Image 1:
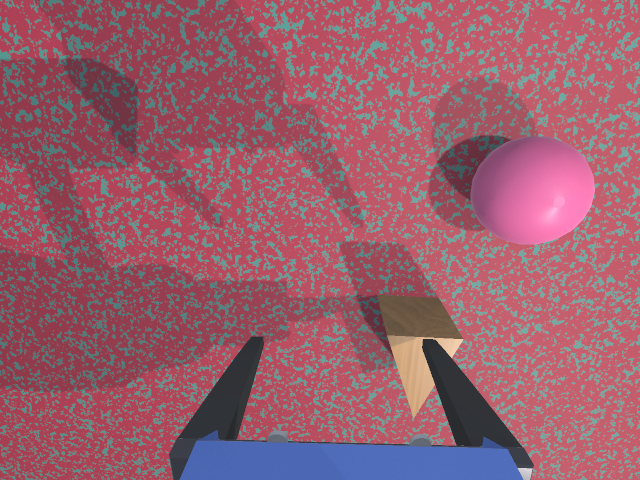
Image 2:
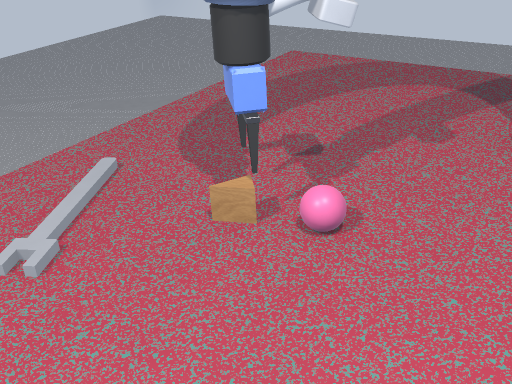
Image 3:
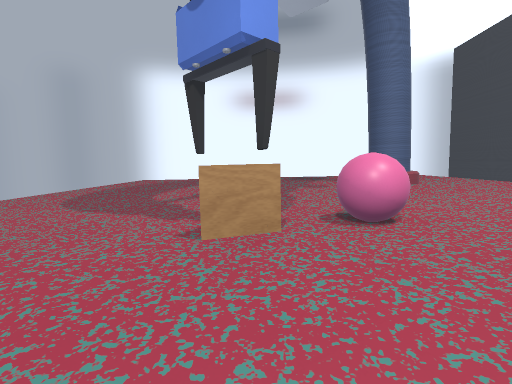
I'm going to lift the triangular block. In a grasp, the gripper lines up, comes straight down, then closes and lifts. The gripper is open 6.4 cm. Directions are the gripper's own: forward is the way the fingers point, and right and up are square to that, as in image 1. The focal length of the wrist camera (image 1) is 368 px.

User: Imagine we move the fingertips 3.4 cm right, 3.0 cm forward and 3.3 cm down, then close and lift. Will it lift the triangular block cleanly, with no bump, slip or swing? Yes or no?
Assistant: Yes

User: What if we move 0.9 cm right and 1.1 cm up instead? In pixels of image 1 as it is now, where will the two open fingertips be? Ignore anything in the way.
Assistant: (284, 316) and (448, 318)
